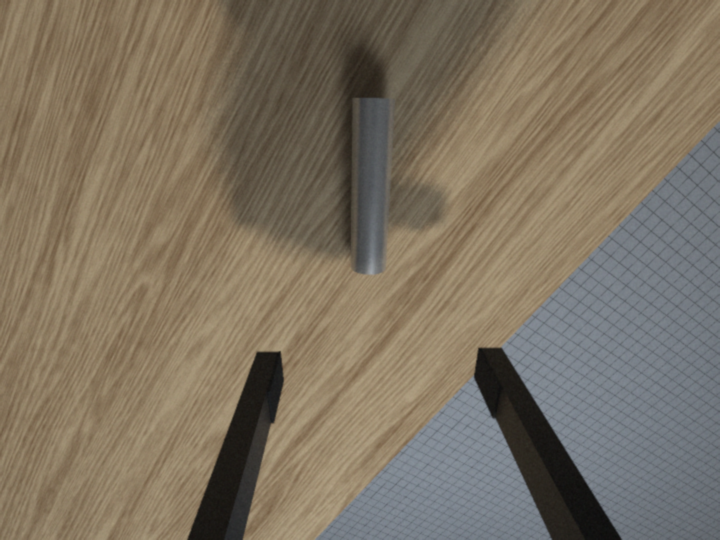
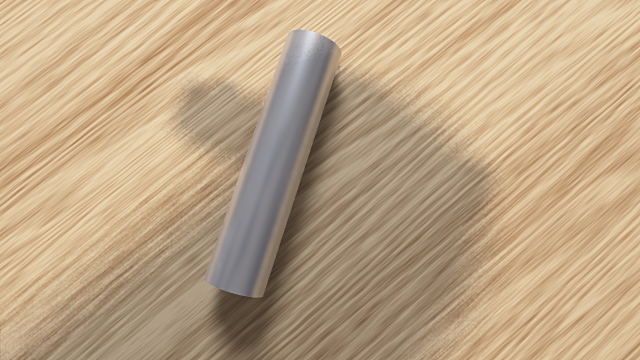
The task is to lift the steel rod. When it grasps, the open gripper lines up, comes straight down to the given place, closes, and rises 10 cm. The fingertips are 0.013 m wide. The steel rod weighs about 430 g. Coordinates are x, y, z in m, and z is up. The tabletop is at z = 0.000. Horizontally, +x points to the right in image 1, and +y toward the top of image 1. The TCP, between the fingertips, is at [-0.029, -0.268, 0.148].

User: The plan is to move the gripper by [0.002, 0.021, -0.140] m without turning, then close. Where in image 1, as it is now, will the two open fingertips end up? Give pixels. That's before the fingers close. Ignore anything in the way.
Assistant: [316, 208] and [419, 207]

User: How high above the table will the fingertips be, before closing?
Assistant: 0.008 m

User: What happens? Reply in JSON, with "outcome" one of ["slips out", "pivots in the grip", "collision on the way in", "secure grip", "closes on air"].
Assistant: {"outcome": "secure grip"}

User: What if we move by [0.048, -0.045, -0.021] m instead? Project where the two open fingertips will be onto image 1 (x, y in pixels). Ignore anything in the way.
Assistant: [402, 414] and [552, 410]

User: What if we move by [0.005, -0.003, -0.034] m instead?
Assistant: [306, 322] and [462, 319]

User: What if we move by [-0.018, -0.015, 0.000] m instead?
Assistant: [239, 399] and [424, 395]

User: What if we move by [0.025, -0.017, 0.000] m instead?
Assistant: [351, 400] and [533, 397]
